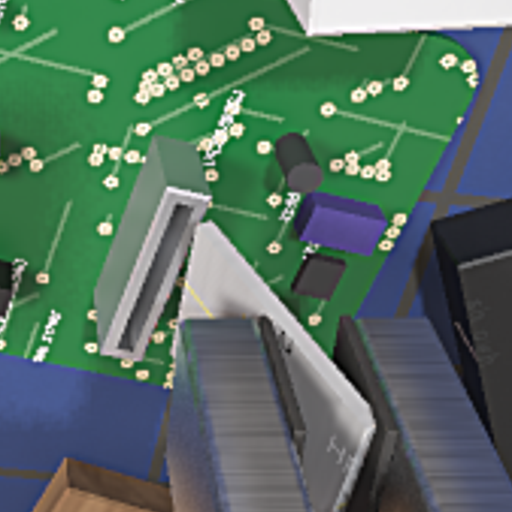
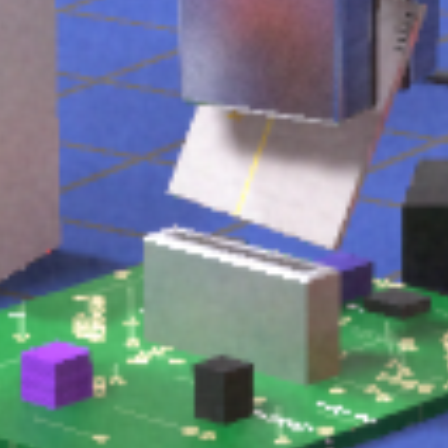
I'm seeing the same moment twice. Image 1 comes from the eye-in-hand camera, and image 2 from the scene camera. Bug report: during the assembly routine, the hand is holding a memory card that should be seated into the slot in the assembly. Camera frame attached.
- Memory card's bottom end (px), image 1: (189, 289)
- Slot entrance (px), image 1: (153, 280)
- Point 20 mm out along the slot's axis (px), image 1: (174, 387)
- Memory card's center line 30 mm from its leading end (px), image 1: (336, 479)
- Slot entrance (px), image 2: (239, 251)
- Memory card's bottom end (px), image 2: (252, 222)
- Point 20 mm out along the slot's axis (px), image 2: (239, 95)
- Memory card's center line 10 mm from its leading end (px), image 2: (279, 146)
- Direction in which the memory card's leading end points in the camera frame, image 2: [-0.33, 0.94, 0.10]
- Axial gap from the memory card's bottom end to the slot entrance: 2.5 mm
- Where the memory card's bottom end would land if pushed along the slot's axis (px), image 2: (252, 242)
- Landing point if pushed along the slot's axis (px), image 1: (186, 277)
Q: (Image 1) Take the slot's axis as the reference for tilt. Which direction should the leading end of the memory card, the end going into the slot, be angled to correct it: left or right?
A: right
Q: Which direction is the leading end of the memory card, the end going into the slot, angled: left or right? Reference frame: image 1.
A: left
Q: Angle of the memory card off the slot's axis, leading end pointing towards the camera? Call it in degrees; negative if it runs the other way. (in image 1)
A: +16
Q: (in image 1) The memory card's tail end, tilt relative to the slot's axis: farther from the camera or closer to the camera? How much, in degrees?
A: Farther, 16°
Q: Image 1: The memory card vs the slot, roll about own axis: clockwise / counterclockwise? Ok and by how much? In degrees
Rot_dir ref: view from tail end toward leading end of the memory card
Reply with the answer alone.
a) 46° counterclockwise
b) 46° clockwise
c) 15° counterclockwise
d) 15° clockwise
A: c
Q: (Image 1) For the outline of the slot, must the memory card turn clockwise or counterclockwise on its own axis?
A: Clockwise
